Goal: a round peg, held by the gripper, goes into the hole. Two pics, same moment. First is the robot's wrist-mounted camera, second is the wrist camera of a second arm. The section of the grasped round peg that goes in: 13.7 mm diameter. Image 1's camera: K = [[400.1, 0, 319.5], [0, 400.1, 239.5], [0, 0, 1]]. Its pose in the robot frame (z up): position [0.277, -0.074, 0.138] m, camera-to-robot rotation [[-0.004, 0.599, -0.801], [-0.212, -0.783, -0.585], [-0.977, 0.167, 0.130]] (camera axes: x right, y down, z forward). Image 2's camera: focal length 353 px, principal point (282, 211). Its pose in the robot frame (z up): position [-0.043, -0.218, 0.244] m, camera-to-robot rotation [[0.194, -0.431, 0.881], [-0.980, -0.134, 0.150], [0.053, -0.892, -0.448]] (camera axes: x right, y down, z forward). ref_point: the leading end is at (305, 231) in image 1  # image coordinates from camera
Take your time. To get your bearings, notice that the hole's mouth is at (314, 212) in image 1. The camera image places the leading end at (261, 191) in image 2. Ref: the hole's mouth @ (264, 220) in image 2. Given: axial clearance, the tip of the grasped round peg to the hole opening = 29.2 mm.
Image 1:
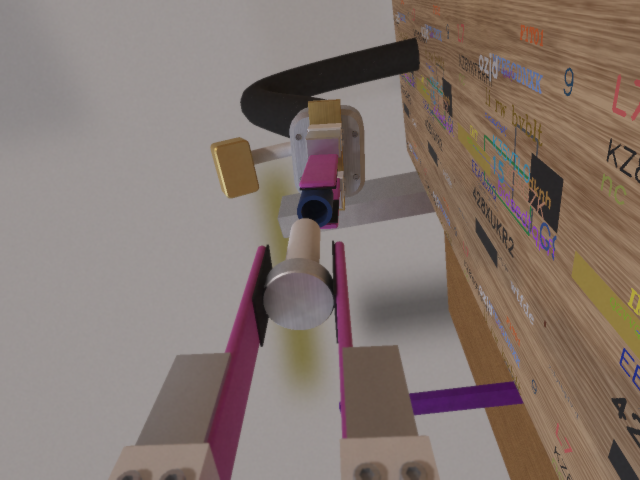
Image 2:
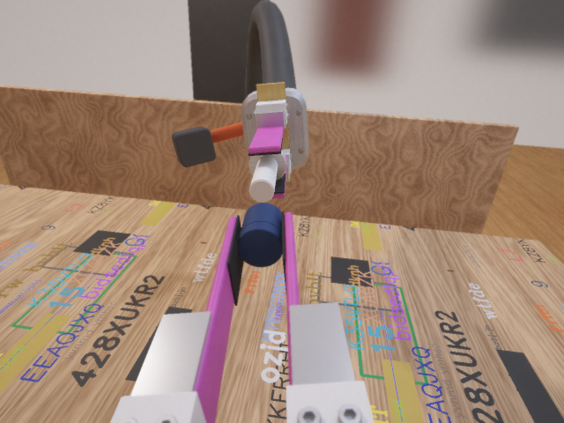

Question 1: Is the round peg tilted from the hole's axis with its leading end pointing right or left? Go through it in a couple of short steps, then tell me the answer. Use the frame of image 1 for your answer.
Leading end at (305, 231)
50 mm back along its center line: (299, 294)
If it were straight, that would be at (292, 294)
The difference has a component of 6.5 px right
At about 2.86 px/mm, that's 6.5 / 2.86 = 2.3 mm
Its tail end leans asin(2.3 / 50) = 3° that way, so its leading end points left
So: left
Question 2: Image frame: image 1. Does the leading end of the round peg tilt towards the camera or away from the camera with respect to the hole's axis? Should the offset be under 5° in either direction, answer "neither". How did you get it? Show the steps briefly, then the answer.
Leading end at (305, 231)
50 mm back along its center line: (299, 294)
If it were straight, that would be at (292, 294)
The difference has a component of 1.1 px towards the camera
At about 2.34 px/mm, that's 1.1 / 2.34 = 0.5 mm
Its tail end leans asin(0.5 / 50) = 1° that way, so its leading end points away from the camera
So: neither
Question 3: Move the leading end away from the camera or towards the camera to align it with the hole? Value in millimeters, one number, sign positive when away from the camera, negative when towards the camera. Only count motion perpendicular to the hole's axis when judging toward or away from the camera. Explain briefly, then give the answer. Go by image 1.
Image 1: leading end at (305, 231), hole at (314, 212)
Image 2: leading end at (261, 191), hole at (264, 220)
Let g be the gap along the axis, d the offset away from image 1's camera, and s the offset to the right in image 1
s ≈ -2.5 mm
In image 1 it looks 9.2 mm out along the axis: 0.41 g + 0.91 d + 0.01 s = 9.2
In image 2 it looks -3.7 mm across the axis (right is positive): 0.88 d + 0.47 s = -3.7
Solving: g = 28.9 mm, d = -2.9 mm
So: 2.9
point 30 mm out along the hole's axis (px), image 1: (309, 238)
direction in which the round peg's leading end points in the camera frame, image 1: [0.01, -0.46, 0.89]
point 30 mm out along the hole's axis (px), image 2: (268, 193)
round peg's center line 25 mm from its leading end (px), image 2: (265, 176)
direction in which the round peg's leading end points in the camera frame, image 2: [-0.03, 0.42, -0.90]
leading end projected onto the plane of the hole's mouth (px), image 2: (256, 217)
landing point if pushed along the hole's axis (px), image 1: (310, 206)
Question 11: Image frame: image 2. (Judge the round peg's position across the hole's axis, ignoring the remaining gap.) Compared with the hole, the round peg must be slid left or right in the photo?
Right
